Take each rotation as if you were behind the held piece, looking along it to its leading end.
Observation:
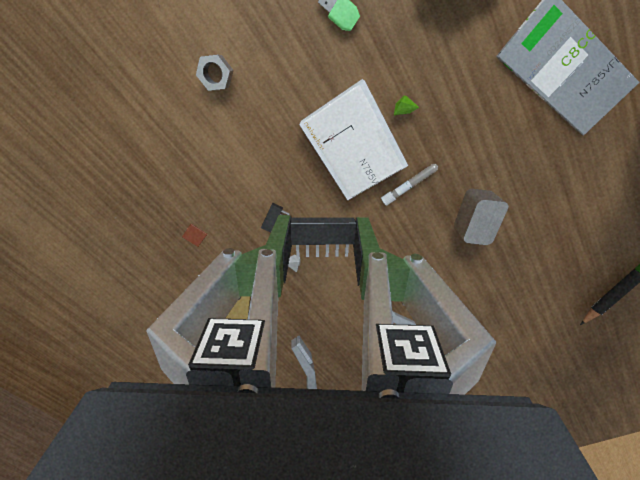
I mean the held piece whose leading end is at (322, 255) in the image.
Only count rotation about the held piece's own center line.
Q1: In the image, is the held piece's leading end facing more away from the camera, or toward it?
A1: Away
